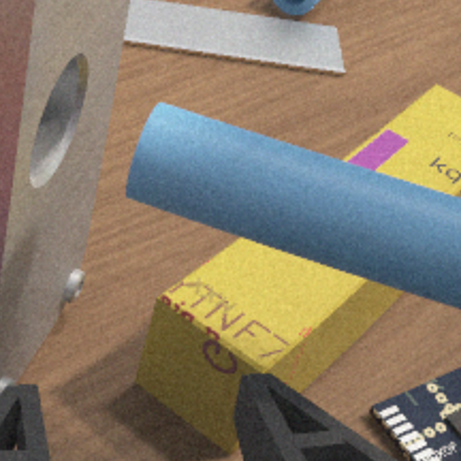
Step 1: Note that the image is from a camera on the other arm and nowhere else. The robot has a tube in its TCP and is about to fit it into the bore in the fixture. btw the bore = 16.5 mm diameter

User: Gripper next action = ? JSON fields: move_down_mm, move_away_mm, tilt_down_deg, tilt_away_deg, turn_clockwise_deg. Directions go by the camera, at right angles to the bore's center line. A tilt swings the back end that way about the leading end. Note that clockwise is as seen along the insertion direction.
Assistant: {"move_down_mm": 0.0, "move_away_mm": 0.0, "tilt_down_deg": 0, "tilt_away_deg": 0, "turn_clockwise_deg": 0}
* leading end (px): [145, 150]
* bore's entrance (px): [60, 121]
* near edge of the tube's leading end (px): [136, 147]
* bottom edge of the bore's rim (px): [38, 180]
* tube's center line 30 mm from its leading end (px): [369, 224]
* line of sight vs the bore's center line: 75 deg
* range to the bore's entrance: 14.5 cm
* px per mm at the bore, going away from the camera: 2.0
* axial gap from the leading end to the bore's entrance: 1.18 cm
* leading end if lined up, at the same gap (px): [145, 150]
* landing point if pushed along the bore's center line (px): [60, 121]
